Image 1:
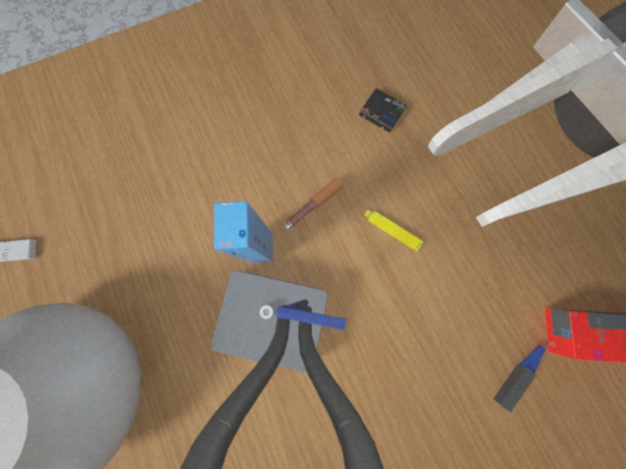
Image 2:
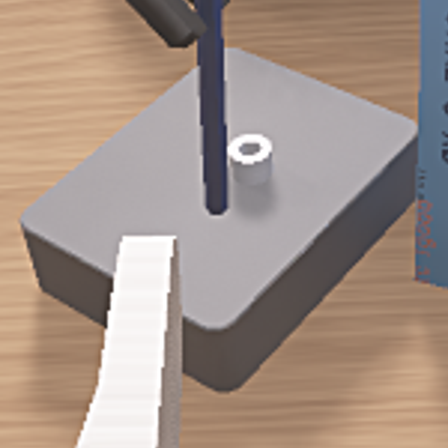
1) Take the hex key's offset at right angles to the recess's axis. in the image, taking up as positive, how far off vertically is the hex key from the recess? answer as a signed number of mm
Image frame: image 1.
+7.6 mm
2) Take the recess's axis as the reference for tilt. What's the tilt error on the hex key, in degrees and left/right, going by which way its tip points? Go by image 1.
6° right
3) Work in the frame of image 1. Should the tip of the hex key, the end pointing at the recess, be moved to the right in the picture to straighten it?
No
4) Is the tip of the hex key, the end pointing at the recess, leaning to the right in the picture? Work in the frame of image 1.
Yes
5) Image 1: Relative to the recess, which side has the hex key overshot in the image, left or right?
Right
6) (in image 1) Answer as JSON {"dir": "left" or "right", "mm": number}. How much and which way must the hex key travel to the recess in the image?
{"dir": "left", "mm": 29.6}
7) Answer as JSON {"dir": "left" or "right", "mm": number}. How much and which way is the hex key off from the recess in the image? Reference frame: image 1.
{"dir": "right", "mm": 29.6}
